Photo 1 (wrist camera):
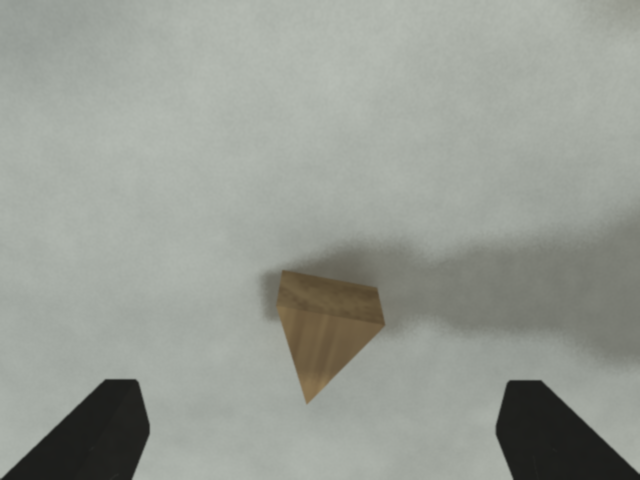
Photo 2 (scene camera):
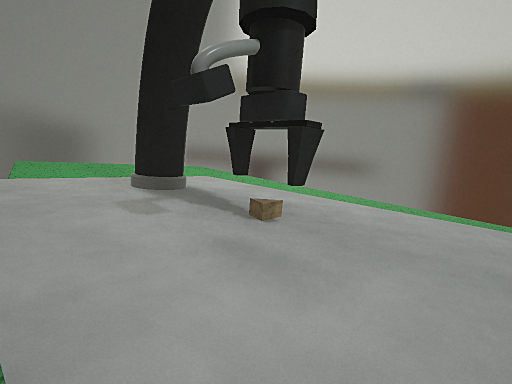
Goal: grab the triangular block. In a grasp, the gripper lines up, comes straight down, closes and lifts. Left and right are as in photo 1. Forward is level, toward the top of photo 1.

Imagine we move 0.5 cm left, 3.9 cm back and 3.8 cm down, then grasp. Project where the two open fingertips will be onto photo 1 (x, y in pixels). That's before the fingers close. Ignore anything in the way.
[193, 397] and [424, 398]

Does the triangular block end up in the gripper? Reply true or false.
false

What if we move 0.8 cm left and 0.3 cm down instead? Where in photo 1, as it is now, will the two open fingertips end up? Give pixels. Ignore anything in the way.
[113, 394] and [460, 395]

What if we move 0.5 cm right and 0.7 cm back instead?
[171, 426] and [518, 427]

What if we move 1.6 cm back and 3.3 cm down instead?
[193, 357] and [451, 357]

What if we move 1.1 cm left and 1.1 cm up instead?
[73, 444] and [468, 445]

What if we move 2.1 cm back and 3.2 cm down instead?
[195, 372] and [449, 372]
